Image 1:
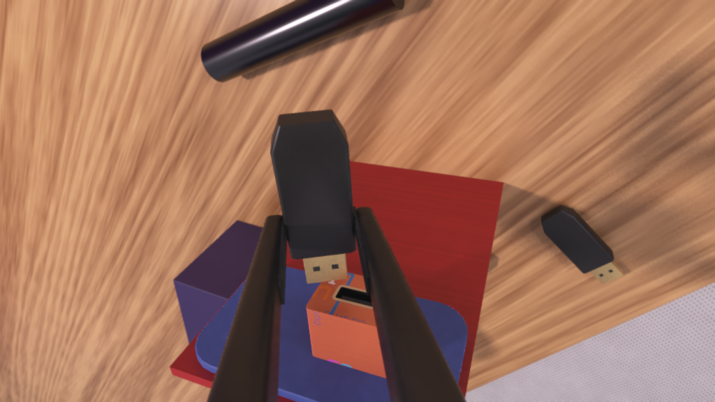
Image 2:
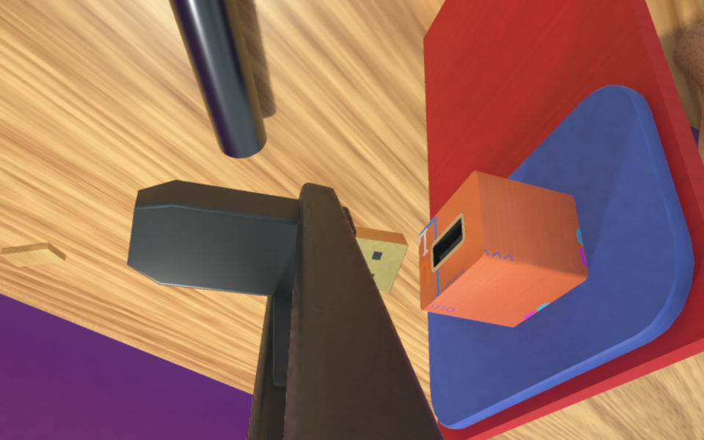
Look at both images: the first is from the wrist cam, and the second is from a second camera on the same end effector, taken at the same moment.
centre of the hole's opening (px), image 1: [357, 296]
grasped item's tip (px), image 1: [327, 276]
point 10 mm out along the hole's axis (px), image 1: [356, 271]
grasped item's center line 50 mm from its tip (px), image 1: [306, 121]
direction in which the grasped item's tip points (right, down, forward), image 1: [0.05, 0.81, 0.58]
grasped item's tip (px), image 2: [396, 263]
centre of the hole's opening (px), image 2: [447, 243]
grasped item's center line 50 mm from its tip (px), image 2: [138, 228]
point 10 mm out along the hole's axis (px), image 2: [400, 233]
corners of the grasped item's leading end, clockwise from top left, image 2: [403, 232], [409, 245], [390, 293], [385, 279]
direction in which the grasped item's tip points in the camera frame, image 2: [0.94, 0.15, 0.30]
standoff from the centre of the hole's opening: 7.0 mm
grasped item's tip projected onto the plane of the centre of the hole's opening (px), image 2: [428, 269]
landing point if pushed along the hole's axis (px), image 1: [328, 293]

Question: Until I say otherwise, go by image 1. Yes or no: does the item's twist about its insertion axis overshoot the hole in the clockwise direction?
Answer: No

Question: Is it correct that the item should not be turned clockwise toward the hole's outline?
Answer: No

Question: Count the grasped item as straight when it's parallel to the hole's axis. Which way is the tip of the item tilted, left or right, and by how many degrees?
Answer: Right, 2 degrees

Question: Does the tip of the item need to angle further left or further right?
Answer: Further left

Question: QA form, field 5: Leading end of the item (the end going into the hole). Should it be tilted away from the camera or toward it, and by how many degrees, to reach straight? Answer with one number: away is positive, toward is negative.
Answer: -4°

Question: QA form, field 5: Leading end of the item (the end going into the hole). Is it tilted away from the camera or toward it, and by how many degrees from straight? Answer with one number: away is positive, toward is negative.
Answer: 4°

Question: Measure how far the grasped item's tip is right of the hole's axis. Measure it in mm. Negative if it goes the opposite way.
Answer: -8.5

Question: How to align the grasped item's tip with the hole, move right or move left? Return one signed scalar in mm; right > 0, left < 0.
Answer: +8.5

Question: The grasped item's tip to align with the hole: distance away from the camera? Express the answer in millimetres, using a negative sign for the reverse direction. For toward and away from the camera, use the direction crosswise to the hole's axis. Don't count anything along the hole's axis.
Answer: -2.2
